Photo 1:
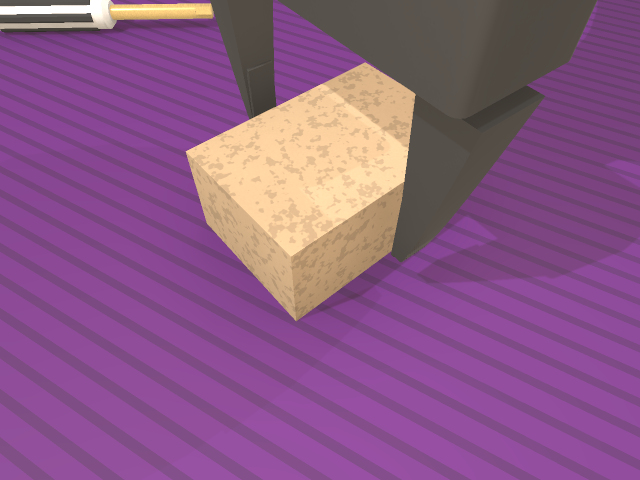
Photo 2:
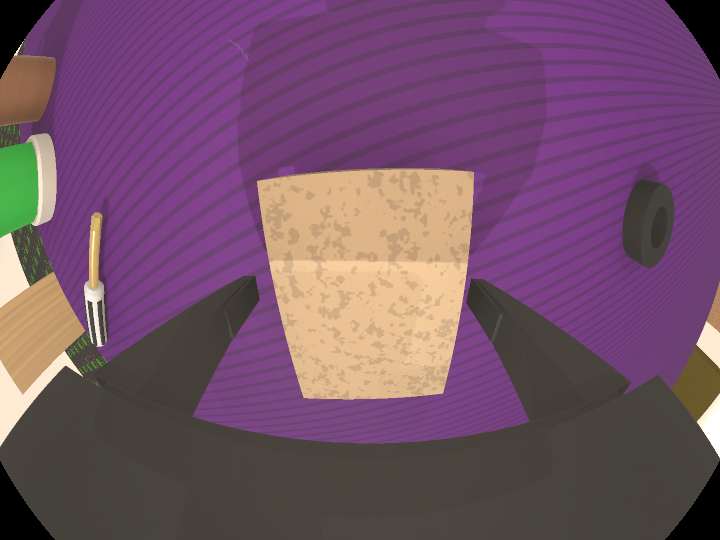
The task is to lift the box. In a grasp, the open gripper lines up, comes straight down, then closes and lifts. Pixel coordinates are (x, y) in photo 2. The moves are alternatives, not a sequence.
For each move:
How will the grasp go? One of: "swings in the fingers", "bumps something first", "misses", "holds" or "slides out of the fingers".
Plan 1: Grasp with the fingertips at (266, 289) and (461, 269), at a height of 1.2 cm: holds
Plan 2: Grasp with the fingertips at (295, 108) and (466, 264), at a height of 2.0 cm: slides out of the fingers
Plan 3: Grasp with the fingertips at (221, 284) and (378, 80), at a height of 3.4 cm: slides out of the fingers
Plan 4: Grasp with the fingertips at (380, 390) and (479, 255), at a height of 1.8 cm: slides out of the fingers
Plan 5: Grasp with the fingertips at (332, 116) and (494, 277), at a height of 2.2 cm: slides out of the fingers
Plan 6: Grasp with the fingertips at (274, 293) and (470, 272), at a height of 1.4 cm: holds
